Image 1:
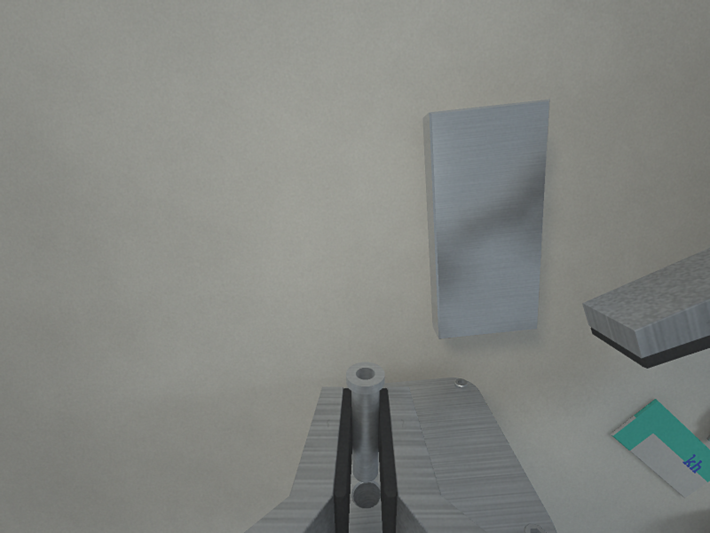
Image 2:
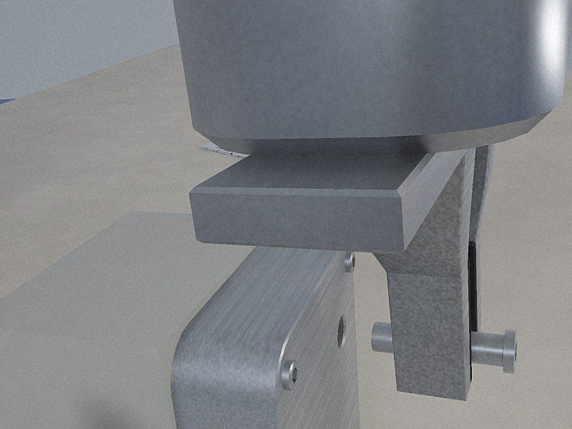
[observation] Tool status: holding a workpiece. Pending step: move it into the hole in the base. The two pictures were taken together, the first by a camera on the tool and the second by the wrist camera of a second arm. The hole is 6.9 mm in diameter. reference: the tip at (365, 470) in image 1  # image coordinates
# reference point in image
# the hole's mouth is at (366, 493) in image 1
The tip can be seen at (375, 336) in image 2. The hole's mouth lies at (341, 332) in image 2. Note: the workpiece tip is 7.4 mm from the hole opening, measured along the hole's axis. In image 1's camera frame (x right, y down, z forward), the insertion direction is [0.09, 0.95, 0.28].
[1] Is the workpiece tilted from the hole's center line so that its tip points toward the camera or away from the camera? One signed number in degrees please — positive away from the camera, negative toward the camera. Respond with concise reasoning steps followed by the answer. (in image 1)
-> If it were straight, the workpiece would be seen about 42° from end-on
It's seen about 39° from end-on
Its back end leans 42 - 39 = 3° toward the camera, so its tip points away from the camera
=> 3
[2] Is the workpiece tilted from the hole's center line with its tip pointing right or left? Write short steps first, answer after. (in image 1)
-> Tip at (365, 470)
20 mm back along its center line: (365, 404)
If it were straight, that would be at (357, 402)
The difference has a component of 7.3 px right
At about 4.43 px/mm, that's 7.3 / 4.43 = 1.6 mm
Its back end leans asin(1.6 / 20) = 5° that way, so its tip points left
=> left
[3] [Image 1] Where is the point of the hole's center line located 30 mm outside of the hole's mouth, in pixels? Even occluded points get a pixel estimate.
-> (355, 392)
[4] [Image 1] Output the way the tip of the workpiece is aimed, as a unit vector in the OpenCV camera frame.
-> [0.00, 0.95, 0.33]
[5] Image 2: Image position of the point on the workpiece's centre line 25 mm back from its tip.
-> (498, 350)
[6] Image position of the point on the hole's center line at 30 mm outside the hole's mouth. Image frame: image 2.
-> (486, 347)
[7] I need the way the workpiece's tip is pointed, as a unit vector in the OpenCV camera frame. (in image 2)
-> [-0.91, -0.03, 0.41]
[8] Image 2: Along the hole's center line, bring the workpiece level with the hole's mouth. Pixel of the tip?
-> (341, 332)
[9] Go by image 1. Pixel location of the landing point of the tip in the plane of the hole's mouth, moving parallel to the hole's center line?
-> (368, 493)
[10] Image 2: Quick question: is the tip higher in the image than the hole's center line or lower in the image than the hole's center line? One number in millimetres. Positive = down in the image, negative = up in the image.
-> 0.1
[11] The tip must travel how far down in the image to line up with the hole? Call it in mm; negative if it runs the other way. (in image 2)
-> -0.1
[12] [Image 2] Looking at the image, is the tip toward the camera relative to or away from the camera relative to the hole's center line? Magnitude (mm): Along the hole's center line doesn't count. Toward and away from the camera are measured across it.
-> toward, 0.3 mm
